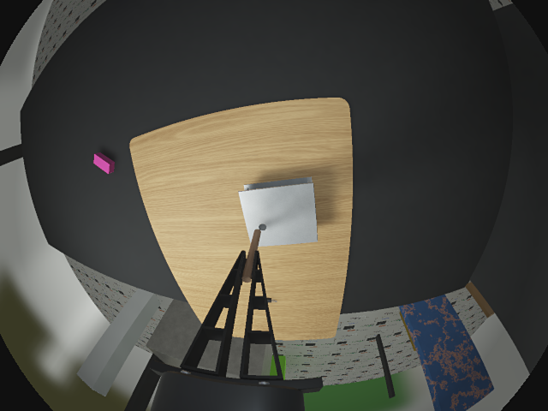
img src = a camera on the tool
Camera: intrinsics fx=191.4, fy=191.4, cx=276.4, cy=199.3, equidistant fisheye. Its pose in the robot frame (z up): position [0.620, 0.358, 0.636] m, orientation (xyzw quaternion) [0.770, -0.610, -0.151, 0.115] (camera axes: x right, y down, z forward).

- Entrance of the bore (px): (262, 227)
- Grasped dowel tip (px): (257, 231)
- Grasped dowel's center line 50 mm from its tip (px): (250, 263)
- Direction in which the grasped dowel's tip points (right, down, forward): [0.04, -0.40, 0.92]
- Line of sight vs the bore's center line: 31 degrees
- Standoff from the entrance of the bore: 7.1 mm
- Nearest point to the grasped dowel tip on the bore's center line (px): (261, 230)
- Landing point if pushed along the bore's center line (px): (258, 228)
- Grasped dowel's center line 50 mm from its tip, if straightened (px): (247, 261)

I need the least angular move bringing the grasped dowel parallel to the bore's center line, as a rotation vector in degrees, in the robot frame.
[-3, 2, 0]

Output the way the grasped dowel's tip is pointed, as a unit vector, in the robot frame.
[0.03, 0.05, -1.00]

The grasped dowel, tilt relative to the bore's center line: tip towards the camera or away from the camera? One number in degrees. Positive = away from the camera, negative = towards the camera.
-1

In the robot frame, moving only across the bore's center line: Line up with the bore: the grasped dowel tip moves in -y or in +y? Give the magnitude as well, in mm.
-y, 4.0 mm

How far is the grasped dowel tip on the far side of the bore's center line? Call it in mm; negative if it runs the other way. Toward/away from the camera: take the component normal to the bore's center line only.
3.2

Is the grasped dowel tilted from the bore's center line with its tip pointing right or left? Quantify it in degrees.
Left, 3 degrees

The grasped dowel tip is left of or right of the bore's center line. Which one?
Left

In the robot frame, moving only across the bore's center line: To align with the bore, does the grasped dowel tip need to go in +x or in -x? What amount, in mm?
+x, 2.8 mm
